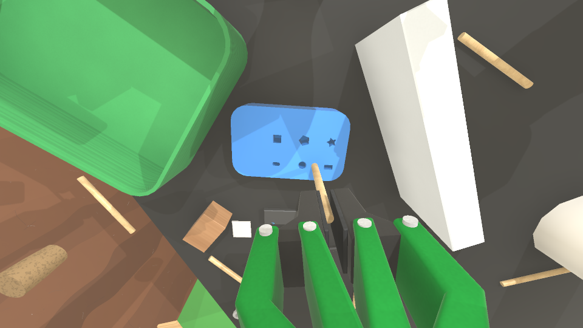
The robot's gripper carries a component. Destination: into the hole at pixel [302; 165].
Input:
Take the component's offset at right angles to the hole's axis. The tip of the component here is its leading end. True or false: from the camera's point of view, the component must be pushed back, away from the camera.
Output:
False

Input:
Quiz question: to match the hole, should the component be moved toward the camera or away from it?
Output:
Toward it

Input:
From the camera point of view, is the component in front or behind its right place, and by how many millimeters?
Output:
Behind, 2.1 mm

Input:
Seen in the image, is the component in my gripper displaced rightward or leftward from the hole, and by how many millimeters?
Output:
Rightward, 8.9 mm

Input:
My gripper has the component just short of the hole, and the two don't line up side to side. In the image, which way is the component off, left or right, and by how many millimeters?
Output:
Right, 8.9 mm

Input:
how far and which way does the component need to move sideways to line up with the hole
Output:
8.9 mm left
